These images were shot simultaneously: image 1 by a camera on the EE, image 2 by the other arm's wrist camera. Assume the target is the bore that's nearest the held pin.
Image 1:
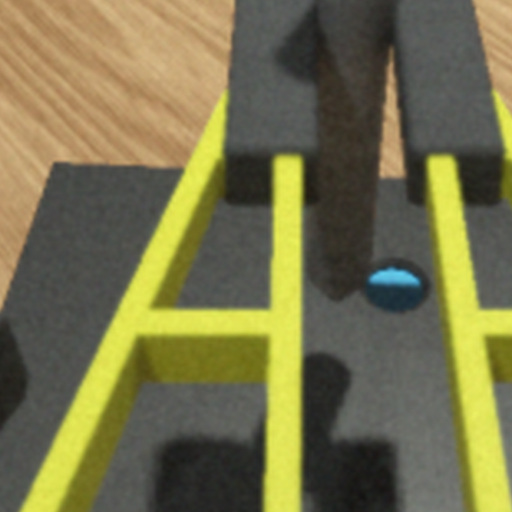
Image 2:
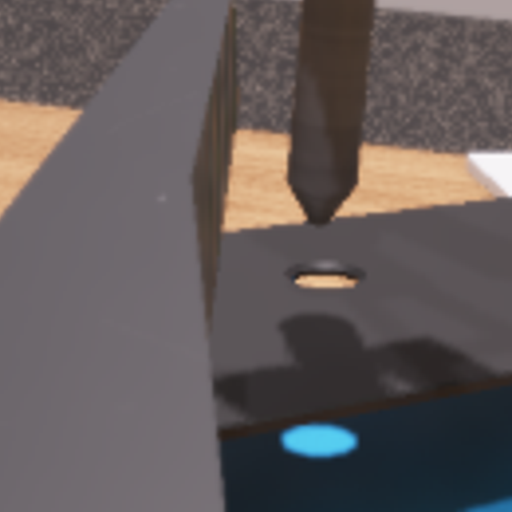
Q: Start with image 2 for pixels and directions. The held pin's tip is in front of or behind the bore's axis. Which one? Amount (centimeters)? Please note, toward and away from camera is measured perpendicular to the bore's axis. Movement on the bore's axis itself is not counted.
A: 1.51 cm in front
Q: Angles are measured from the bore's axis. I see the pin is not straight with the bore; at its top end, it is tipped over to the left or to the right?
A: It is tipped to the right.
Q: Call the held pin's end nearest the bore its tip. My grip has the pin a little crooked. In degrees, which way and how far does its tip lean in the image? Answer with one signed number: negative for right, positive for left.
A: 3°
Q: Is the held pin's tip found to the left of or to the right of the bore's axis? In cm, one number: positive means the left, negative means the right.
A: 0.12
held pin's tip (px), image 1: (336, 294)
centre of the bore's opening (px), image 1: (394, 284)
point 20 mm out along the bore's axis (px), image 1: (400, 182)
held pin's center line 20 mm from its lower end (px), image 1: (343, 187)
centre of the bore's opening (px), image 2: (325, 274)
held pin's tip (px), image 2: (318, 222)
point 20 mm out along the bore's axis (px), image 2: (332, 124)
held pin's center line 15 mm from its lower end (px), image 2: (329, 102)
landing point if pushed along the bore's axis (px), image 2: (314, 311)
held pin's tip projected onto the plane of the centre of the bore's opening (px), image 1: (335, 352)
